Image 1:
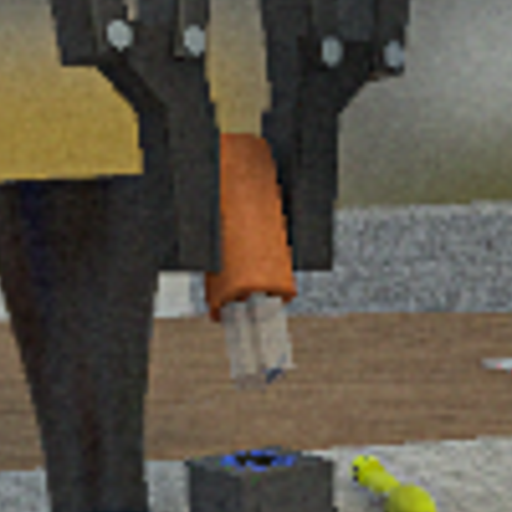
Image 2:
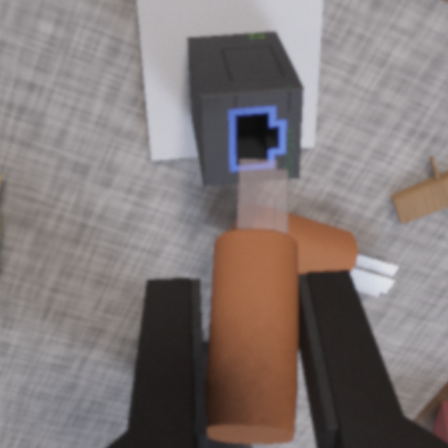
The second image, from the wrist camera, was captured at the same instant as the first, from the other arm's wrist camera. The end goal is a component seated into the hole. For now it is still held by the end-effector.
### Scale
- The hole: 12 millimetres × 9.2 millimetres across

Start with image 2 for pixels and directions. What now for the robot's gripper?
Swing the component's tail end 16° to the right and 25° nearer to the camera, pivoting on its tip. Move the component 0.10 cm to the right and 0.14 cm further from the camera. Then slide it straight in.
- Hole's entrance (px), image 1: (259, 459)
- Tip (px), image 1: (264, 380)
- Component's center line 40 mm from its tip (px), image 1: (232, 189)
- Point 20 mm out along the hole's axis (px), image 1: (253, 355)
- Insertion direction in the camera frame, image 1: [0.05, 0.95, 0.30]
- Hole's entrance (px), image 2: (252, 139)
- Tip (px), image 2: (257, 175)
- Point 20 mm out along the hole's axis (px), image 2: (269, 193)
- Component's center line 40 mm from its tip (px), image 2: (251, 389)
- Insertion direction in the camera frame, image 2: [-0.11, -0.58, 0.81]
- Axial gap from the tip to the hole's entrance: 1.52 cm
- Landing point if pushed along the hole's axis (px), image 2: (245, 135)
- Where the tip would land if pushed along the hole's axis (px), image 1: (267, 459)
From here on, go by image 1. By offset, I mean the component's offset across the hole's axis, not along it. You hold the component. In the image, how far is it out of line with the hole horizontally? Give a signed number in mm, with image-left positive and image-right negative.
-1.7 mm
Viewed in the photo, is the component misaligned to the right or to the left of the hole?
Right
